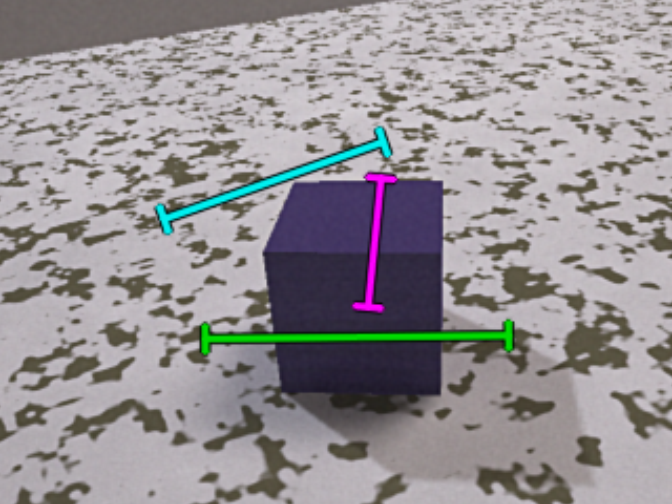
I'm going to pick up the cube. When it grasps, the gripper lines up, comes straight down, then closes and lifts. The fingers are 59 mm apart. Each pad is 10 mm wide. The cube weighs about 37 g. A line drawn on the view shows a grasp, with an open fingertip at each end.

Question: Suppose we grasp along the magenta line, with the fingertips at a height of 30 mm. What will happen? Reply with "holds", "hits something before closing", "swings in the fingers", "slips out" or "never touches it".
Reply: holds
